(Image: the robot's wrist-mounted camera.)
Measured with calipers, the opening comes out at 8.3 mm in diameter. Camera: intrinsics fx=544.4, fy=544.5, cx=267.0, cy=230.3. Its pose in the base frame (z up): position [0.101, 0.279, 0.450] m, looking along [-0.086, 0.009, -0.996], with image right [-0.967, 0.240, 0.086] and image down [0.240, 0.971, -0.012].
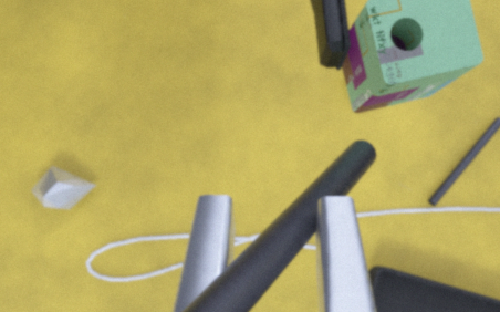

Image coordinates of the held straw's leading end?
[361, 154]

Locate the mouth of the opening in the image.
[406, 34]

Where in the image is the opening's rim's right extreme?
[423, 34]

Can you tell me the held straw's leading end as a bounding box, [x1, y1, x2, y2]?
[347, 139, 376, 168]

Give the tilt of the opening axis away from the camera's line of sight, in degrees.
27 deg

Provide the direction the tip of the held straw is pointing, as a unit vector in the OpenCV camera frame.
[0.44, -0.45, 0.78]

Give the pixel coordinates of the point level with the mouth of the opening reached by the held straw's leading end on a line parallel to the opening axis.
[359, 155]

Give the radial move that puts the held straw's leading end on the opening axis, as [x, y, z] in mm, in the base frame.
[-18.8, -26.3, 0.3]

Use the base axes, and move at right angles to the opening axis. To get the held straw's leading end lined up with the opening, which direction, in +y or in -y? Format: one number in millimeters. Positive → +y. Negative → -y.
-26.3

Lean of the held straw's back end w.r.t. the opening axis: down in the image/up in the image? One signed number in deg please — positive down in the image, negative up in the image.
26

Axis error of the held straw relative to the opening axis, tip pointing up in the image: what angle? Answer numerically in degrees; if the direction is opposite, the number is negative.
26

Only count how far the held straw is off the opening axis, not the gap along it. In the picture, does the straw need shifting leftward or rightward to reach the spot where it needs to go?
It needs shifting rightward.

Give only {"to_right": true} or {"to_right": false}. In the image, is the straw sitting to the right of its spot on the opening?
{"to_right": false}

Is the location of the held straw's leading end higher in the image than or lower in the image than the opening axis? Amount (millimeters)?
lower, 30.0 mm

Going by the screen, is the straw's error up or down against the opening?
The error is down on the screen.

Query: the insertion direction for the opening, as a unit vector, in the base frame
[0.00, -0.01, -1.00]

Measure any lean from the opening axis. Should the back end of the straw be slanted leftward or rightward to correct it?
It should be slanted rightward.

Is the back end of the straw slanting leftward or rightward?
It slants leftward.
